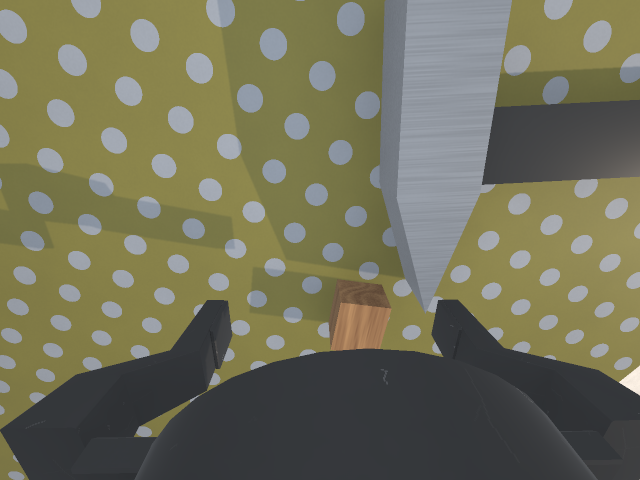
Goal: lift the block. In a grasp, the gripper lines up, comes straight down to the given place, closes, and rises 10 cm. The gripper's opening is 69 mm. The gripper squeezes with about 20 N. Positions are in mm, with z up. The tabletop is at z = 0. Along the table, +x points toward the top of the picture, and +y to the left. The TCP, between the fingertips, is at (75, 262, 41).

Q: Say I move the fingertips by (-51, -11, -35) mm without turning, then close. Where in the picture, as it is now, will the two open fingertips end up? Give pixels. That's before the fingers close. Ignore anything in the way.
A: (281, 357) and (414, 356)

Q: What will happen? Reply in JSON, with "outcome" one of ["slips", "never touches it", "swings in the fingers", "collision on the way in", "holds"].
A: {"outcome": "never touches it"}
